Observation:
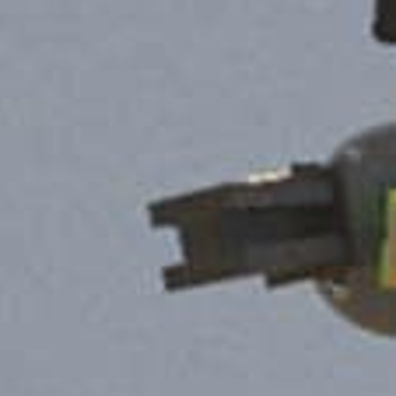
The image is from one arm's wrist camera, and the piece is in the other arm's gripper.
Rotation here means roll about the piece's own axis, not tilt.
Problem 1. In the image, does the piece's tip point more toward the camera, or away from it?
Toward
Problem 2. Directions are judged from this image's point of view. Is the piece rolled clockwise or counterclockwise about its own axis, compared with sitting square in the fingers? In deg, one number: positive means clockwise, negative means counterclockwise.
-19
